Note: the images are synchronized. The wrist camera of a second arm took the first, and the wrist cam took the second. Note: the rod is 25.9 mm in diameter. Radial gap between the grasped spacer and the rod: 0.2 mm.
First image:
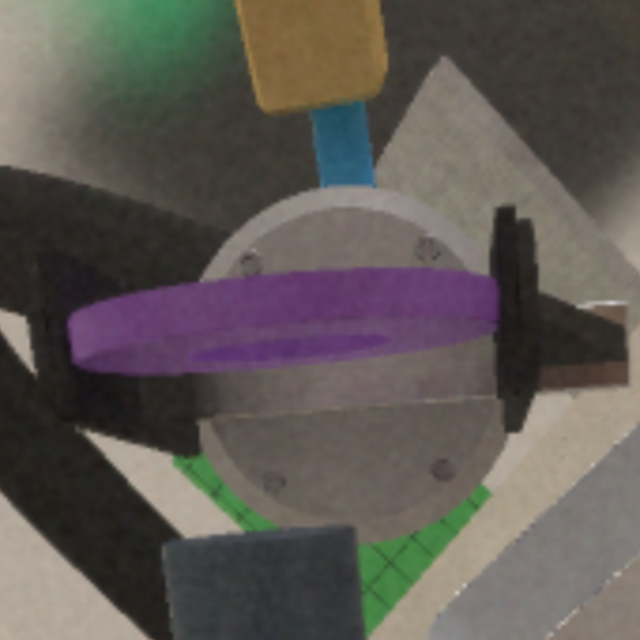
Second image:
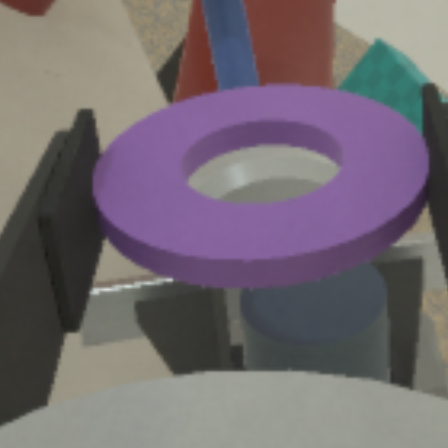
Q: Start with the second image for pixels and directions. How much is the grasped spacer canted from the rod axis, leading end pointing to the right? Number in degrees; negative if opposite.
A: -1
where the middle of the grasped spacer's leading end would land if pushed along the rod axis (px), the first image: (308, 531)
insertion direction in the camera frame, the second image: [0.04, 0.90, 0.44]
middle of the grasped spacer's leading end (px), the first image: (290, 349)
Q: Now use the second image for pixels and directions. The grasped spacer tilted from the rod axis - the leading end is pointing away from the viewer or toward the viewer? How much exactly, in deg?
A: 0°
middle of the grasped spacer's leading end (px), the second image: (264, 185)
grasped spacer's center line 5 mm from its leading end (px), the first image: (286, 308)
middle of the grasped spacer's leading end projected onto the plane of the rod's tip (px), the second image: (275, 297)
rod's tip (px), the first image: (259, 535)
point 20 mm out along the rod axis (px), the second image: (306, 198)
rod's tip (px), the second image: (313, 293)
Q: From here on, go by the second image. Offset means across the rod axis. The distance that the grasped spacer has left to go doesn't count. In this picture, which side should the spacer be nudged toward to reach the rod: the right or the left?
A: It should be nudged toward the right.
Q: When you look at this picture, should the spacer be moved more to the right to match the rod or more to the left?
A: right
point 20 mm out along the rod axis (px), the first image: (242, 379)
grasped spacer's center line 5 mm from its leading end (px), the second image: (262, 159)
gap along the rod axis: 23.1 mm
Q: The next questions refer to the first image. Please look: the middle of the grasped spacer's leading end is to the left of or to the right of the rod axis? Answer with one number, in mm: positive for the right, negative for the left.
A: +6.5
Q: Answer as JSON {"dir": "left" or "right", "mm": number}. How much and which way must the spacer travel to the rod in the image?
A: {"dir": "left", "mm": 6.5}
